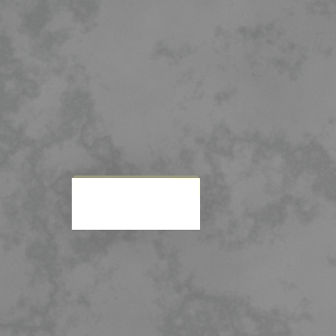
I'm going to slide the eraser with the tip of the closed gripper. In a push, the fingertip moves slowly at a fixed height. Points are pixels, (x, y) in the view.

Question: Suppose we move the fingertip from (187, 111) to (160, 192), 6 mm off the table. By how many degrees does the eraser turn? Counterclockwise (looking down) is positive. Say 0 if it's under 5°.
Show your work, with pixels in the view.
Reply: In the view, it goes mostly down.
The center of mass is at (135, 201).
The push's line passes right of the center of mass.
Pushing down, right of the center of mass, turns it clockwise.
Answer: -18
